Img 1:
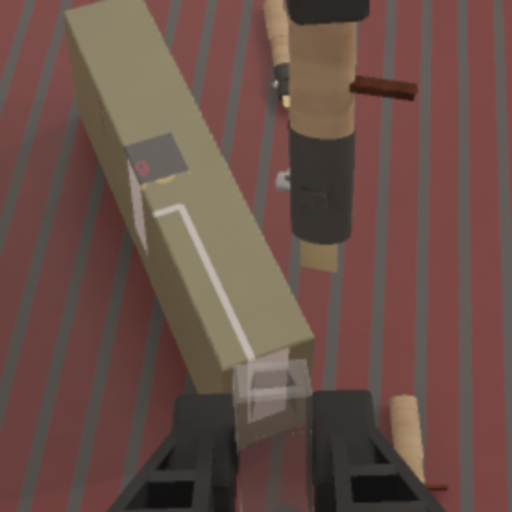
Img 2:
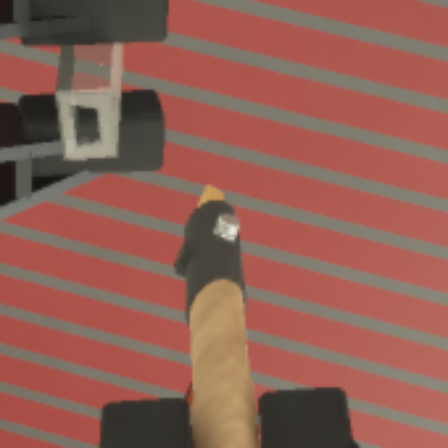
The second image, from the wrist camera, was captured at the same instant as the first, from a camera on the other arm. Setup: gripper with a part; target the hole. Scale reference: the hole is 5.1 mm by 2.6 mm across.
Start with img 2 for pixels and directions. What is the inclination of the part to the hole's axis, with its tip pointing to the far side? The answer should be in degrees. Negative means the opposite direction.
0
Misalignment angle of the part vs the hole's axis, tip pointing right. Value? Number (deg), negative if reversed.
-1
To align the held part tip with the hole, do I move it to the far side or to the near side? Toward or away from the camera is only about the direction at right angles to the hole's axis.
Near side
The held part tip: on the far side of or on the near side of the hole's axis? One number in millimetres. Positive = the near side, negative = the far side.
-6
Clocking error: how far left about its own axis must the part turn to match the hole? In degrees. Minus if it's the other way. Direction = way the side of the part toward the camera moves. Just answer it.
23
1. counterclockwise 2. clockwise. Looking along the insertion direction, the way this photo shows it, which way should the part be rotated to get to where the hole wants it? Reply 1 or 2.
1
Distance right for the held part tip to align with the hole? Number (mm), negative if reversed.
-13
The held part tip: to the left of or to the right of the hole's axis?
Right
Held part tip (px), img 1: (321, 264)
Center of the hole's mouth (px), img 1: (271, 378)
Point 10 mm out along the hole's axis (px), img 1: (270, 311)
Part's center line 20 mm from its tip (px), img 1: (321, 120)
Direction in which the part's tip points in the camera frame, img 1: [0.01, 0.81, 0.58]
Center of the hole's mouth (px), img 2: (86, 126)
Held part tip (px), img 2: (209, 202)
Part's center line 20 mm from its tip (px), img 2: (216, 314)
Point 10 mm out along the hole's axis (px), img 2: (81, 175)
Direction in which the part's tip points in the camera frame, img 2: [-0.06, -0.46, 0.89]
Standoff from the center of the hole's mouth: 5 mm
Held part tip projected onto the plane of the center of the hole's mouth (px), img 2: (208, 177)
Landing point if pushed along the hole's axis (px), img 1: (320, 296)
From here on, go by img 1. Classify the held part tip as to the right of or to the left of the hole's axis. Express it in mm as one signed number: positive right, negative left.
6
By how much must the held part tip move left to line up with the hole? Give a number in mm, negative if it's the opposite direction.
6
